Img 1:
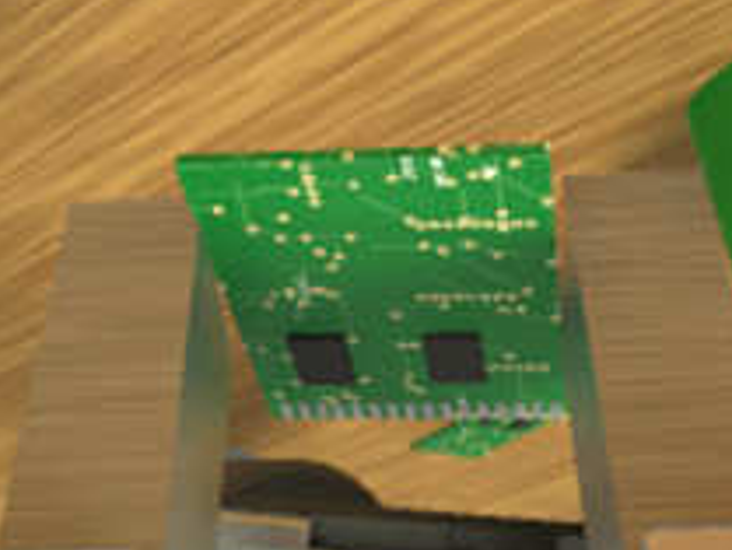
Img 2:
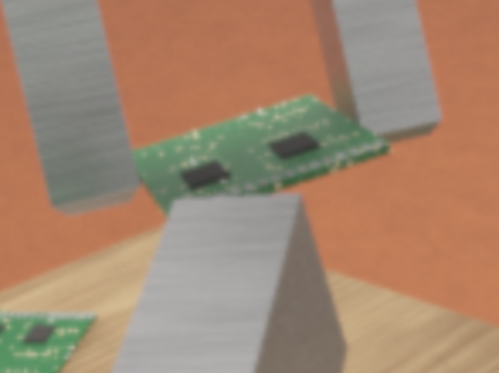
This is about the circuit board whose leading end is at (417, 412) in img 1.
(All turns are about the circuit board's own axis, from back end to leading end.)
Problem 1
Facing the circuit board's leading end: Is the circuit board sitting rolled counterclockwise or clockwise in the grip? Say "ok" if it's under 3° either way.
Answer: Counterclockwise
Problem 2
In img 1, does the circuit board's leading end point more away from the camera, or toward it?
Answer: Away
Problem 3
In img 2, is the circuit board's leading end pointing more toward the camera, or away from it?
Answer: Toward
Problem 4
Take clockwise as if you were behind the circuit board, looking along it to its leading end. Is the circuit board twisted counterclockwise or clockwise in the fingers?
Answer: Clockwise
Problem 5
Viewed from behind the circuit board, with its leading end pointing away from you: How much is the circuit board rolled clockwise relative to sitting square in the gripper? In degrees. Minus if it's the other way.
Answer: 5
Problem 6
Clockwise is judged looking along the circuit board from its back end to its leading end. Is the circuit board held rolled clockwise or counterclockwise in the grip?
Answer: Clockwise
